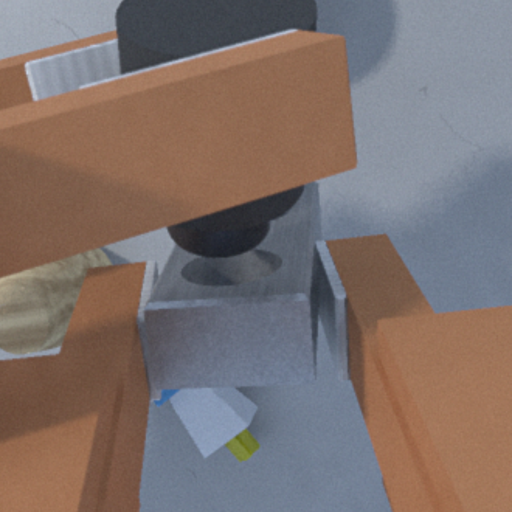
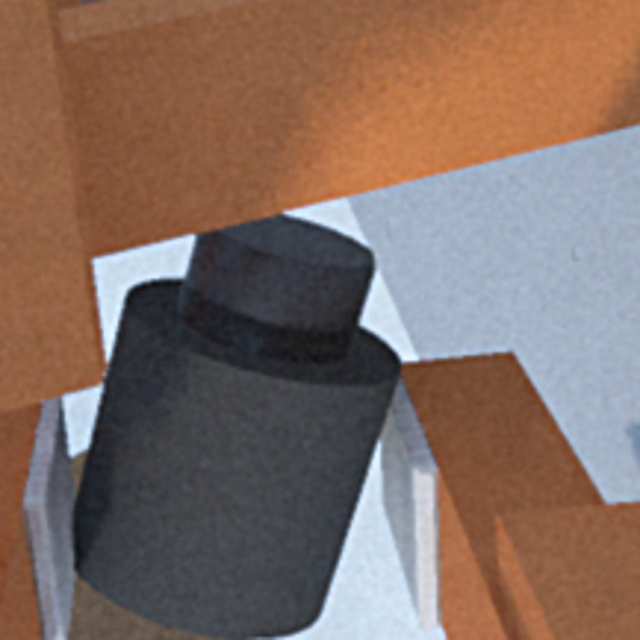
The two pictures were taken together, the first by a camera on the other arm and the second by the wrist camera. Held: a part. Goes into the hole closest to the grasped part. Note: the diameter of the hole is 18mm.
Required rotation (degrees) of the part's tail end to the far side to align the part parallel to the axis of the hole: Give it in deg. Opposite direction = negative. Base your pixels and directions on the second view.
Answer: 3
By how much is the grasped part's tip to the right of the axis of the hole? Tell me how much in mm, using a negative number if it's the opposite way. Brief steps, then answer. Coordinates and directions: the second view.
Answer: Leading end at (290, 235), hole at (309, 137)
Gap along the axis ≈ 8.5 mm
Pushed straight in, it lands at (284, 147)
Its miss has a component of 25.6 px left
Scale that way ≈ 10.82 px/mm
Offset = 25.6 / 10.82 = 2.4 mm
Answer: -2.4
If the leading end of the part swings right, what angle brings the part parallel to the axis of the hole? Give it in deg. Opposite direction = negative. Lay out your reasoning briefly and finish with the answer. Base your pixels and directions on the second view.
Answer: Leading end at (290, 235)
30 mm back along its center line: (211, 513)
If it were straight, that would be at (307, 514)
The difference has a component of 95.1 px left
At about 9.69 px/mm, that's 95.1 / 9.69 = 9.8 mm
Its tail end leans asin(9.8 / 30) = 19° that way, so its leading end points right
Answer: -19
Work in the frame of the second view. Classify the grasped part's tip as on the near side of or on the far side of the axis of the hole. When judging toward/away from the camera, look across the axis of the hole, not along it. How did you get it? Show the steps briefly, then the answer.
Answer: The second view: leading end at (290, 235), hole at (309, 137)
The first view: leading end at (218, 227), hole at (231, 266)
Let g be the gap along the axis, d the offset away from the second view's camera, and s the offset to the right in the second view
s ≈ -2.4 mm
In the second view it looks 8.9 mm out along the axis: 0.97 g - 0.25 d = 8.9
In the first view it looks -1.4 mm across the axis (right is positive): 0.91 d - 0.41 s = -1.4
Solving: g = 8.5 mm, d = -2.6 mm
Answer: Near side
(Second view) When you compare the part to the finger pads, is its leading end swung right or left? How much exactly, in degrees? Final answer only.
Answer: 19 deg right
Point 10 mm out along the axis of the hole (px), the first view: (225, 211)
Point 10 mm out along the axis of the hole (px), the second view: (315, 240)
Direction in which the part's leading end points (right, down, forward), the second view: [0.21, -0.86, -0.46]
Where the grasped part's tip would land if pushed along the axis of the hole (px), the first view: (223, 273)
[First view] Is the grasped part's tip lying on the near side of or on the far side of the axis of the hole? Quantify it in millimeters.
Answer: 3.2 mm to the near side
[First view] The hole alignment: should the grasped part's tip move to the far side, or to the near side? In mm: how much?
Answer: 3.2 mm to the far side
